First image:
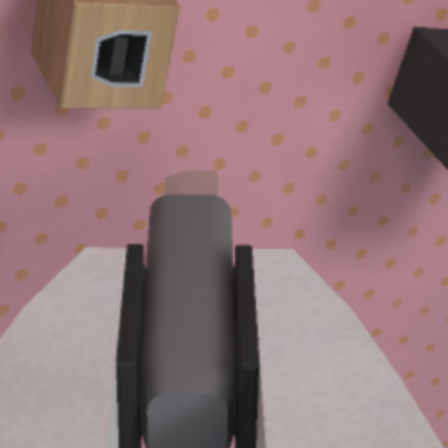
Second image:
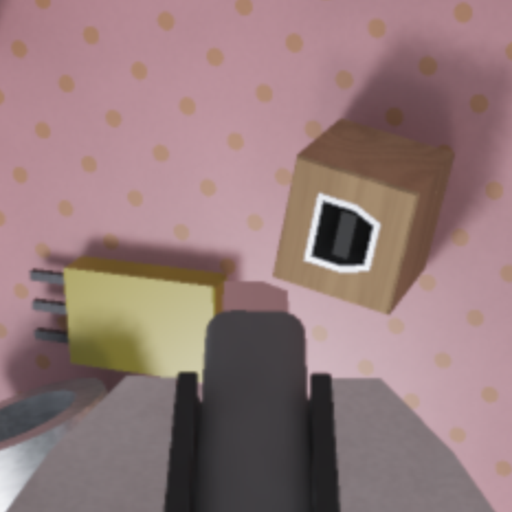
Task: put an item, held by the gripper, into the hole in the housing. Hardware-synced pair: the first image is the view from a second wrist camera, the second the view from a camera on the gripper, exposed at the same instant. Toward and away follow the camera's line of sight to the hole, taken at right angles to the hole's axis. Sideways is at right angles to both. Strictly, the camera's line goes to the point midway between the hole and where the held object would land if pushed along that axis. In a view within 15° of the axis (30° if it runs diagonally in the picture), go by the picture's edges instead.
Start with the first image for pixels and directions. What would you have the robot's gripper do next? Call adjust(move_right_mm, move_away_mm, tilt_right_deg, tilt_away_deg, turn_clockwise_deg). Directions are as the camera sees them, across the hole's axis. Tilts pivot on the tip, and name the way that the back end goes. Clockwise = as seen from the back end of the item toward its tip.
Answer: adjust(2.0, -2.3, 15, 15, 10)
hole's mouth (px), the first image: [120, 58]
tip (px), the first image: [191, 194]
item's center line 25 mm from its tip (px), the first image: [189, 289]
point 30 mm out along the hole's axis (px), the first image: [181, 154]
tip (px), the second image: [256, 311]
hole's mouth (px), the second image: [342, 237]
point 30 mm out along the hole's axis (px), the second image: [267, 315]
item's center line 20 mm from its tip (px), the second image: [254, 401]
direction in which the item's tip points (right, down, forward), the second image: [-0.02, -0.57, 0.82]
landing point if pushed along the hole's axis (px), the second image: [348, 216]
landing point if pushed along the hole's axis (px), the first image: [116, 75]

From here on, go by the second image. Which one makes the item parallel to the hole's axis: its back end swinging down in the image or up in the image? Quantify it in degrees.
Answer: up, 6 deg

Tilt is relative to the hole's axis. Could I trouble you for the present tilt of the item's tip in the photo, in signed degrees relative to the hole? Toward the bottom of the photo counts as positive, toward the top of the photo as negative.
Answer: -6°
